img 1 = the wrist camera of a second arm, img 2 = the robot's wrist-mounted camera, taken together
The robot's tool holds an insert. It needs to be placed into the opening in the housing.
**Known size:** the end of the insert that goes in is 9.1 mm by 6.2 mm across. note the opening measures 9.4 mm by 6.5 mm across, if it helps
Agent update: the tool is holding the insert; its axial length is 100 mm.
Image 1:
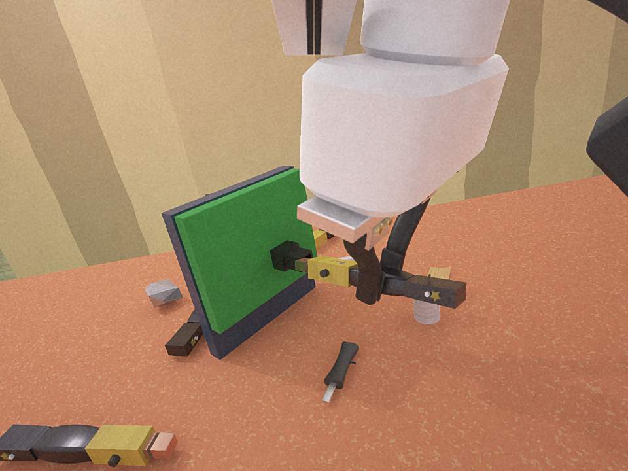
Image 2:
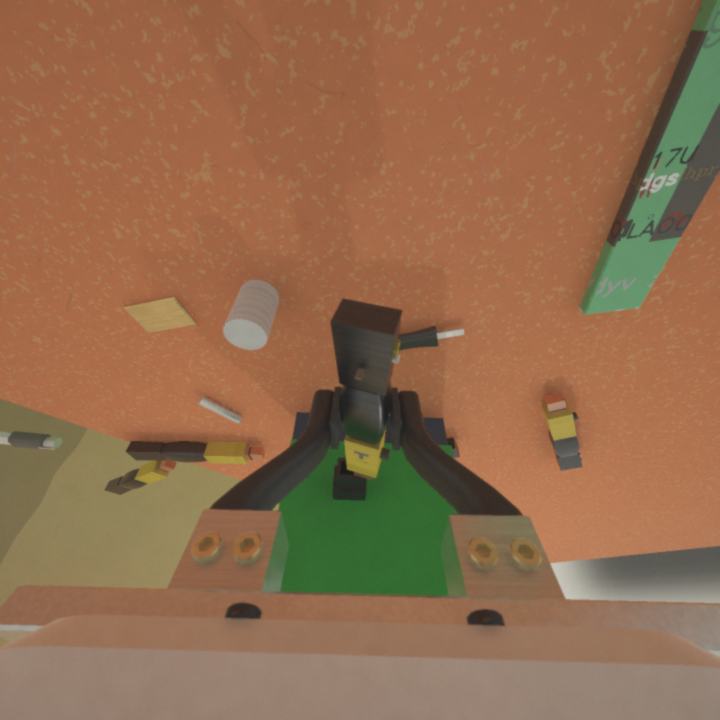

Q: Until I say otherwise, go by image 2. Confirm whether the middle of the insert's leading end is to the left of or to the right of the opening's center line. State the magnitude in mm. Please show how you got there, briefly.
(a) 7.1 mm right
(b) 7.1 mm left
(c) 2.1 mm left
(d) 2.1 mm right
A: Leading end at (365, 471), opening at (350, 467)
Gap along the axis ≈ 0.6 mm
Pushed straight in, it lands at (365, 472)
Its miss has a component of 14.9 px to the right
Scale that way ≈ 2.09 px/mm
Offset = 14.9 / 2.09 = 7.1 mm
Final answer: a
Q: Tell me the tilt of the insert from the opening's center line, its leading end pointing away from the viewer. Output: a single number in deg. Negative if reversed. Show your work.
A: Leading end at (365, 471)
50 mm back along its center line: (365, 420)
If it were straight, that would be at (372, 415)
The difference has a component of 5.0 px toward the viewer
At about 2.43 px/mm, that's 5.0 / 2.43 = 2.1 mm
Its rear end leans asin(2.1 / 50) = 2° that way, so its leading end points away from the viewer
Final answer: 2
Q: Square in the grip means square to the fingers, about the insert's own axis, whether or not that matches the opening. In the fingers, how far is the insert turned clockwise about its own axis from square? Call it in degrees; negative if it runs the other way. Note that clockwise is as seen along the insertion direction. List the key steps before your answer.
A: Across its leading end, its midline runs from (356, 468) to (373, 474)
Square in the fingers, that would run from (356, 471) to (374, 471)
So it's rolled about 16° clockwise
Final answer: 16
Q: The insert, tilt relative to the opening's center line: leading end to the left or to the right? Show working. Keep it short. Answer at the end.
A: Leading end at (365, 471)
50 mm back along its center line: (365, 420)
If it were straight, that would be at (372, 415)
The difference has a component of 6.8 px to the left
At about 2.81 px/mm, that's 6.8 / 2.81 = 2.4 mm
Its rear end leans asin(2.4 / 50) = 3° that way, so its leading end points to the right
Final answer: right
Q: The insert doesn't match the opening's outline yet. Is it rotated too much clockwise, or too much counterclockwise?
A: It's rotated too much clockwise.
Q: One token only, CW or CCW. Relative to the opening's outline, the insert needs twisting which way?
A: CCW
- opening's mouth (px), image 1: (306, 261)
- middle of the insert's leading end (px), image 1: (299, 263)
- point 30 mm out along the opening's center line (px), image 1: (343, 271)
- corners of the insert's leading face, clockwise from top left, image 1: (294, 260), (304, 257), (304, 266), (295, 269)
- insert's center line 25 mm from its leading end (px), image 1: (331, 269)
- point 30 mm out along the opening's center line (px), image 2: (352, 437)
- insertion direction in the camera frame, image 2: [-0.04, 0.66, 0.75]
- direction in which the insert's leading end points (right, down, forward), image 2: [0.01, 0.64, 0.77]
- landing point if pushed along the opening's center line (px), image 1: (298, 263)
